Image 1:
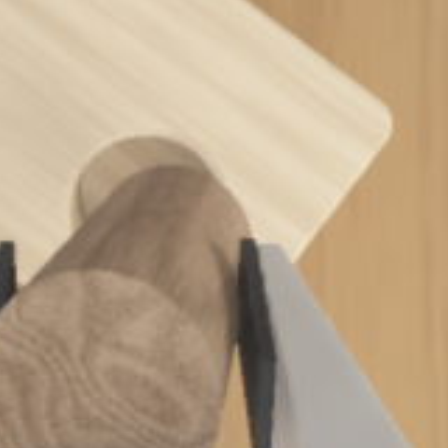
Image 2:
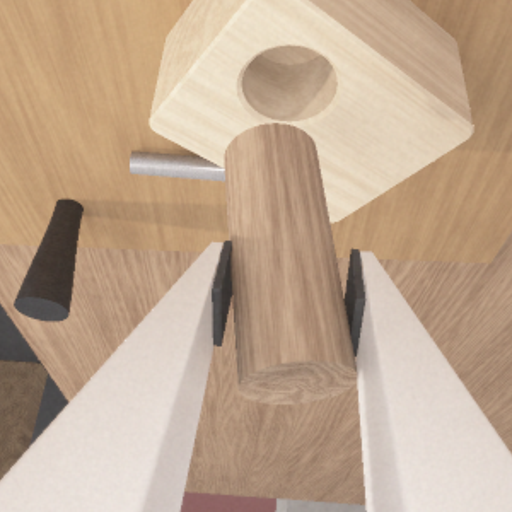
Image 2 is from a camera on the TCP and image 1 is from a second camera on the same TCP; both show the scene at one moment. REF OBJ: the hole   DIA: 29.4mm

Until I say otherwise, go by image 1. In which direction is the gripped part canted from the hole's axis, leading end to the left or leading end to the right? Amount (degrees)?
right, 7°
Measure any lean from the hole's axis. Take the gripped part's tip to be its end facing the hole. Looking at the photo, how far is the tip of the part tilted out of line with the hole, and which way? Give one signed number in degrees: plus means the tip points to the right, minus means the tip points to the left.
7°
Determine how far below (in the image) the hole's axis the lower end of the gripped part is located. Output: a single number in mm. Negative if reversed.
-0.3
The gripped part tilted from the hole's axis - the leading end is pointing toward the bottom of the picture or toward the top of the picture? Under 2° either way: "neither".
neither
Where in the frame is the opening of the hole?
(146, 214)
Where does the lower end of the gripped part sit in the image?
(172, 244)
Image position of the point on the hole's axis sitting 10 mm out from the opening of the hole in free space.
(146, 224)
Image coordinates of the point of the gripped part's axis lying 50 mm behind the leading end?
(122, 343)
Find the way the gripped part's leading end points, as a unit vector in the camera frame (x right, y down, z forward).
[0.17, 0.01, 0.98]
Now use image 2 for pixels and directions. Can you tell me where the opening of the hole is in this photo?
(289, 89)
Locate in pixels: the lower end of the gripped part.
(270, 158)
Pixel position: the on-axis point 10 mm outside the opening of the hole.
(288, 113)
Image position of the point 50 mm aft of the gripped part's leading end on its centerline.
(289, 315)
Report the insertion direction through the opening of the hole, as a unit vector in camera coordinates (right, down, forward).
[0.06, -0.86, 0.51]
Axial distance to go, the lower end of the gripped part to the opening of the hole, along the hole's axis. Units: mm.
27.7 mm
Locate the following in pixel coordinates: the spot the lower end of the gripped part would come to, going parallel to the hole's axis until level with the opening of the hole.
(273, 90)
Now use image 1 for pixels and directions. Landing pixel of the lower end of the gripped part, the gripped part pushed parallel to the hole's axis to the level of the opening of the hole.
(171, 212)
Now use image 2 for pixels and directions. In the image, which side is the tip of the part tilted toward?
Left
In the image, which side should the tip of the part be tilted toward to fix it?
Right
